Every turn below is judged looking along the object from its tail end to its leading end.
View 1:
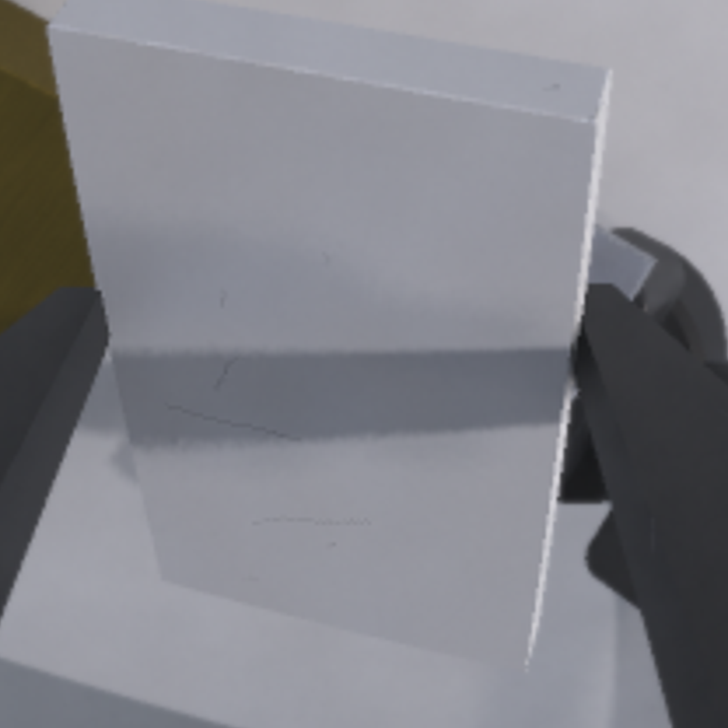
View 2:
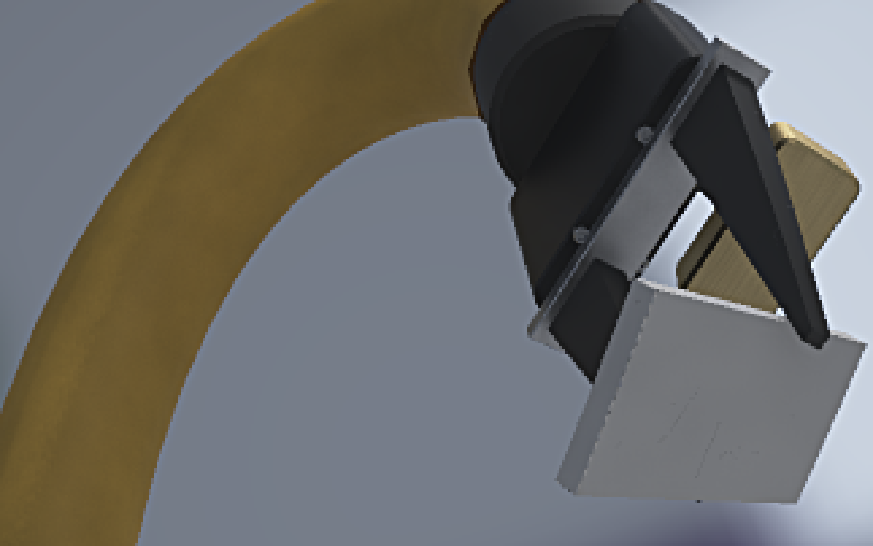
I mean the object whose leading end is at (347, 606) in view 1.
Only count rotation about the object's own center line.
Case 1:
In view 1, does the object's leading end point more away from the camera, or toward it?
away
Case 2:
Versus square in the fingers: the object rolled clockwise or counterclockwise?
clockwise
